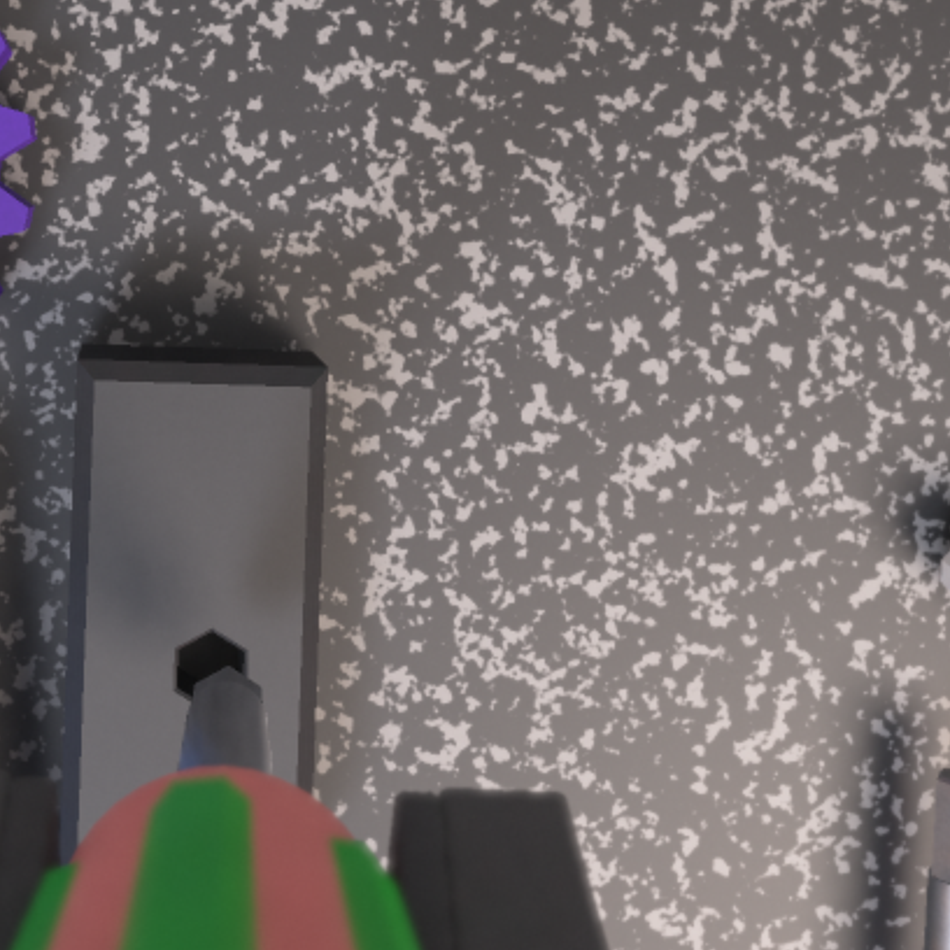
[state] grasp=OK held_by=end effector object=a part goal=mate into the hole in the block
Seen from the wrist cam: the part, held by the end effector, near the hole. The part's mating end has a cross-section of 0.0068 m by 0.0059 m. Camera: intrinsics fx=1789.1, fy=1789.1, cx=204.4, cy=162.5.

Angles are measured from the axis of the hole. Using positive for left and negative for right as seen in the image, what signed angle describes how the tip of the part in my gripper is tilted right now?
-2°
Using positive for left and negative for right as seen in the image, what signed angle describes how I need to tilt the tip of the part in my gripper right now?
2°
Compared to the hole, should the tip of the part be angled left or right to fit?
Left.
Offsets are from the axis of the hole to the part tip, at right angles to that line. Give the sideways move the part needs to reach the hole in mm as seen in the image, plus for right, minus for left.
-1 mm
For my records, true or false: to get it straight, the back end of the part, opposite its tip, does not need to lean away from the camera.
False
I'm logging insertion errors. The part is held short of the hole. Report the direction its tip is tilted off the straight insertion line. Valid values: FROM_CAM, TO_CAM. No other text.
FROM_CAM
